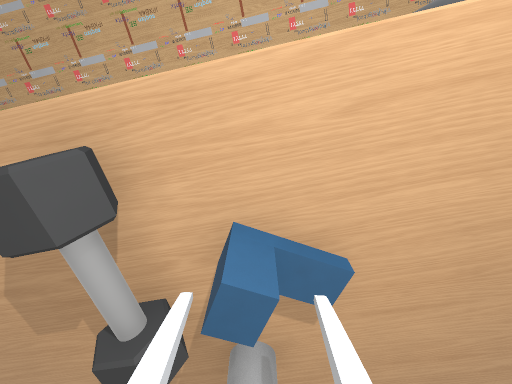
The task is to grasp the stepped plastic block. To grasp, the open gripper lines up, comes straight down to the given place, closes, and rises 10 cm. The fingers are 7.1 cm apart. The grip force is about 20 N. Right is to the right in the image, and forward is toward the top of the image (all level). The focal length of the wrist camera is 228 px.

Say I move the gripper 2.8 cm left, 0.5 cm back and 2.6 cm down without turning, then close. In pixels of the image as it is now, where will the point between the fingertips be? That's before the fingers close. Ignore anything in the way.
[215, 271]

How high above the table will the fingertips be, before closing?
3.8 cm

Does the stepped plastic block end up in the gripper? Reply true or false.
false

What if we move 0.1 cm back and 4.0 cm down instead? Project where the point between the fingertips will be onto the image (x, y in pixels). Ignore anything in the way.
[254, 254]

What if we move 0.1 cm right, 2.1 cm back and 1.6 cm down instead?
[255, 301]
